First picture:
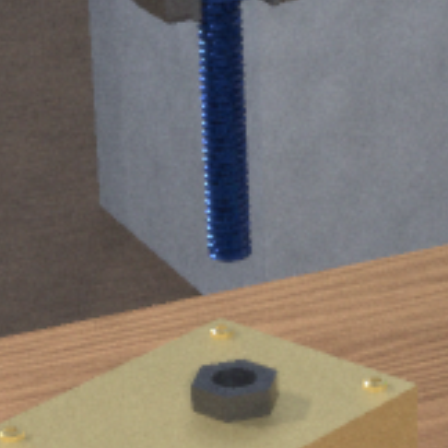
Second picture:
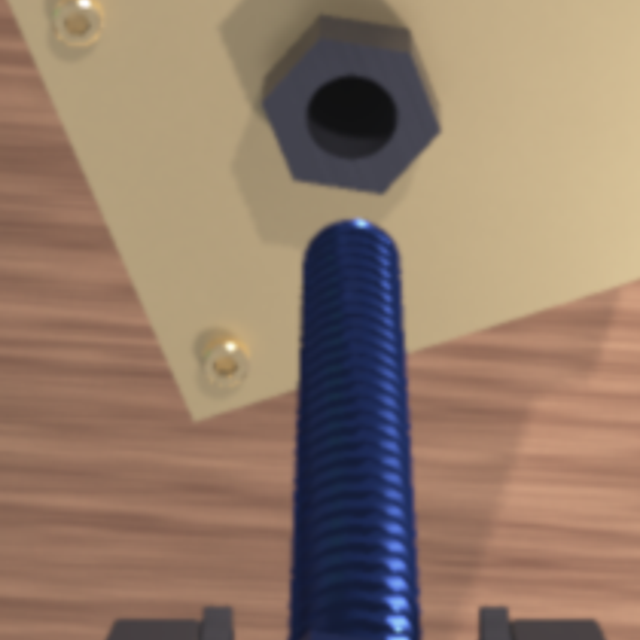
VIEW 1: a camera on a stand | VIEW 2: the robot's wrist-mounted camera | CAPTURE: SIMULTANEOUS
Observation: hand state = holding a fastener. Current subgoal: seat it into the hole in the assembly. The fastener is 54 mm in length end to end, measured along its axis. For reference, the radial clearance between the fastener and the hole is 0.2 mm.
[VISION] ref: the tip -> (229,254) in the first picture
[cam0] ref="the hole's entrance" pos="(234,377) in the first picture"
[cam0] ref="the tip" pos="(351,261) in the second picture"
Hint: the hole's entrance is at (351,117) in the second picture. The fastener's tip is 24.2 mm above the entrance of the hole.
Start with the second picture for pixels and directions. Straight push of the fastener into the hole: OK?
Yes. It's lined up and straight, so guide it straight in.
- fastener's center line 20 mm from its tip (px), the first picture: (225,148)
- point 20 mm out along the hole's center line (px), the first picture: (230,276)
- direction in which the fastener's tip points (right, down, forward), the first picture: [0.02, 0.90, 0.44]
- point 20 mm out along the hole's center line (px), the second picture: (351,232)
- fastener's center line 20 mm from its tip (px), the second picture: (352,416)
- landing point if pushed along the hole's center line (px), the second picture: (352,118)
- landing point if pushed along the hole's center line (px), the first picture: (234,377)
